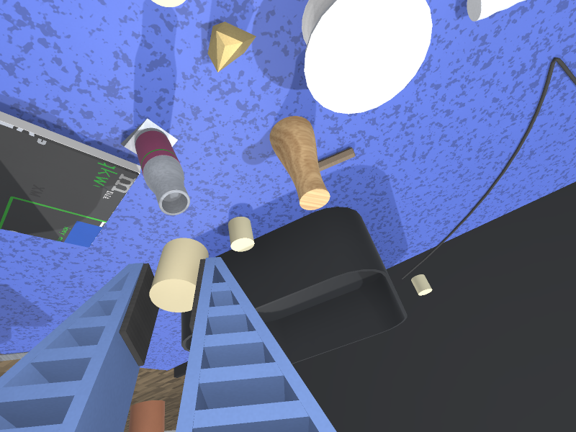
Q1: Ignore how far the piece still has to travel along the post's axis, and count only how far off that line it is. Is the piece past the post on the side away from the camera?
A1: Yes
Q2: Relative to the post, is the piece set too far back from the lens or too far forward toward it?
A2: Too far back from the lens, 9.9 mm.
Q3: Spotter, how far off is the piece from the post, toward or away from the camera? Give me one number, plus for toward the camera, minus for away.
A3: -9.9 mm
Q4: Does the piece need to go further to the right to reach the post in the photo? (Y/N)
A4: Y
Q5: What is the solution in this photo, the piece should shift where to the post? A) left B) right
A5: B
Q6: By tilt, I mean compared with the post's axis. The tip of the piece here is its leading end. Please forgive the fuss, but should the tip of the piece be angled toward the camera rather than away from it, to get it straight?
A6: Yes
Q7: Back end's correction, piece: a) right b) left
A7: a
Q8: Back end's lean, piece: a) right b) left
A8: b
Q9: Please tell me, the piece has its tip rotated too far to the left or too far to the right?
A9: Too far to the right.
